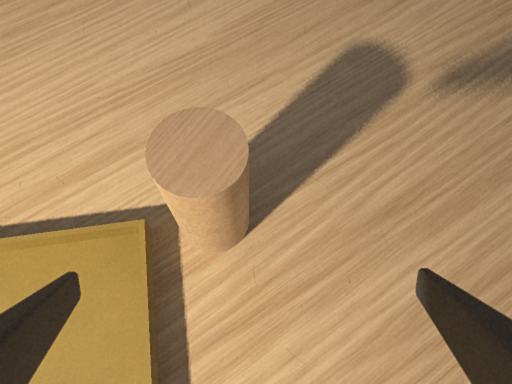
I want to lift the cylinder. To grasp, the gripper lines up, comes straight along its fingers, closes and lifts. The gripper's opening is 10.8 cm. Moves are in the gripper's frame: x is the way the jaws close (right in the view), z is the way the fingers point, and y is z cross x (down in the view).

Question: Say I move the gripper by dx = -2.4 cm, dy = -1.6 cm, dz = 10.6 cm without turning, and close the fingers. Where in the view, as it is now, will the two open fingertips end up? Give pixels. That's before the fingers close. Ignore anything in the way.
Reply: [108, 160] and [300, 159]

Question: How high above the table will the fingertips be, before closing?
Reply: 9.3 cm

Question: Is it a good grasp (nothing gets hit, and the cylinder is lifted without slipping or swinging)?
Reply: Yes.
